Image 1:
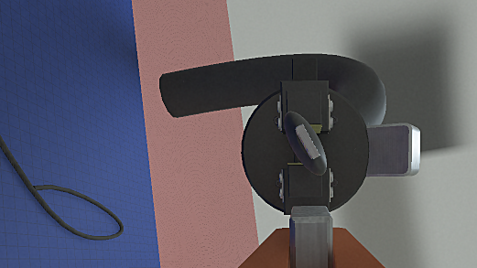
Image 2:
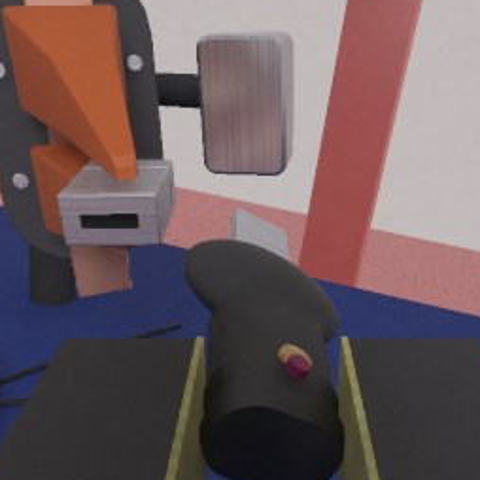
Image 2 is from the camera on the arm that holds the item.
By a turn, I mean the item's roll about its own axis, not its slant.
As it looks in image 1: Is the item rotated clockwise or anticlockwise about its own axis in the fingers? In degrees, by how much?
Anticlockwise, 29.1 degrees

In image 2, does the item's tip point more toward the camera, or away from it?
Away

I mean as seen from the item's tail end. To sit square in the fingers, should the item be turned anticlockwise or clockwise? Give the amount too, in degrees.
Anticlockwise, 29.1 degrees
